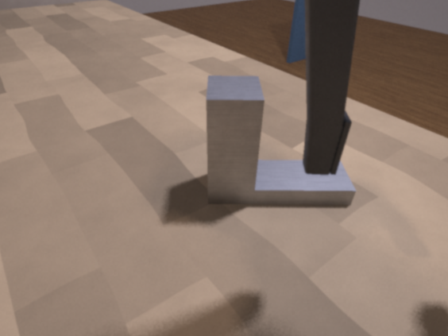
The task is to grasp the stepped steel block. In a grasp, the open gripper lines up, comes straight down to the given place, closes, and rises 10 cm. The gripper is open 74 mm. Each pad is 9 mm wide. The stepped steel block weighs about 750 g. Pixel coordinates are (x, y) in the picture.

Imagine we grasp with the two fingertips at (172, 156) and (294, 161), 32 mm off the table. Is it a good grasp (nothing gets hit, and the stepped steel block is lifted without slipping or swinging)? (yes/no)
yes
